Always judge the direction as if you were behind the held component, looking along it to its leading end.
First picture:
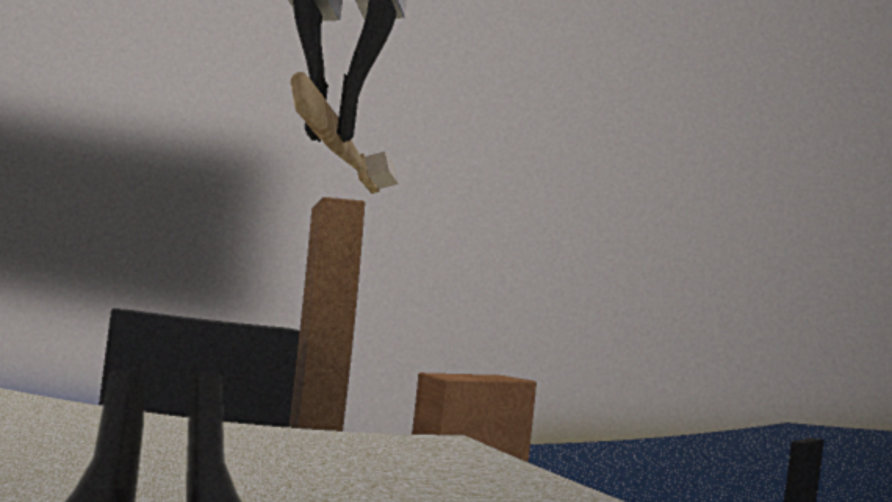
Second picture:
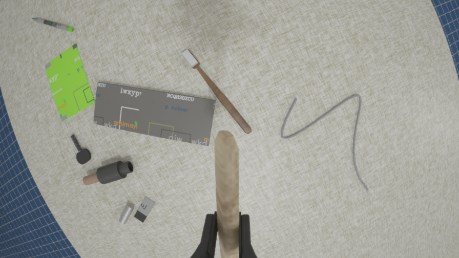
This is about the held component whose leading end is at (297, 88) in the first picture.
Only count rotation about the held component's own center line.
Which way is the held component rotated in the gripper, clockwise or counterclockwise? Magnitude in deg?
17° clockwise
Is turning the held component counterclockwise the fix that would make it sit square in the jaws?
Yes
